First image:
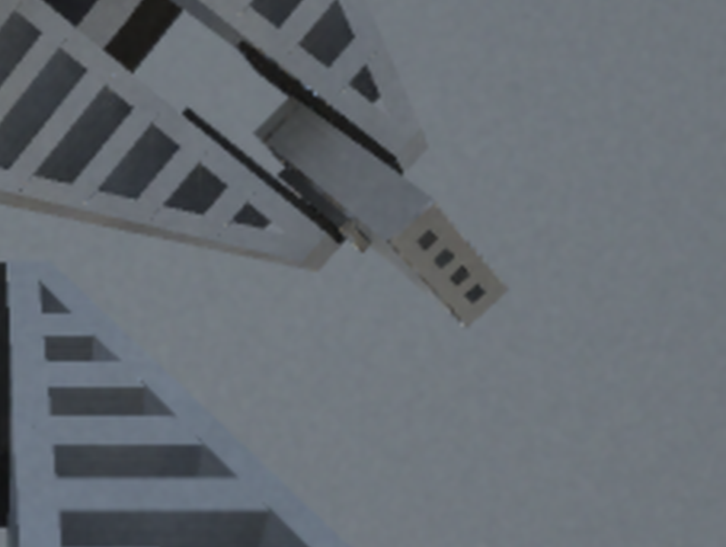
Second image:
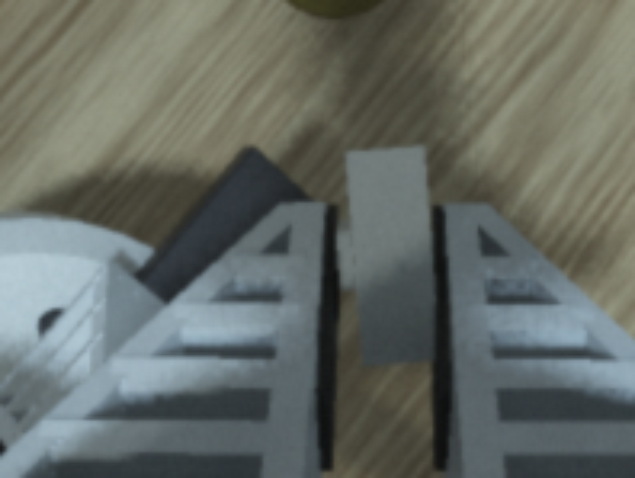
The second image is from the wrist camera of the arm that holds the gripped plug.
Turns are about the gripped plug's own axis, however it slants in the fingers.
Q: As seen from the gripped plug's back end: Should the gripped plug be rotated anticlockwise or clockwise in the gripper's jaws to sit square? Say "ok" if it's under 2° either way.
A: clockwise
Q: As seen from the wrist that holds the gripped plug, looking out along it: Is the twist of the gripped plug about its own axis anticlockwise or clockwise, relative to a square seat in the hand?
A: anticlockwise
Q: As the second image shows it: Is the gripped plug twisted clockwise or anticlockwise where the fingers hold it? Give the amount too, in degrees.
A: anticlockwise, 4.8°
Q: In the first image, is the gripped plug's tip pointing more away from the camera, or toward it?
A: toward
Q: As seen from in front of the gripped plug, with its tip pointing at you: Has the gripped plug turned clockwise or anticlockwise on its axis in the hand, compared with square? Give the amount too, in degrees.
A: clockwise, 4.8°
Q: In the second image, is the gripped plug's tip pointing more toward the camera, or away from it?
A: away
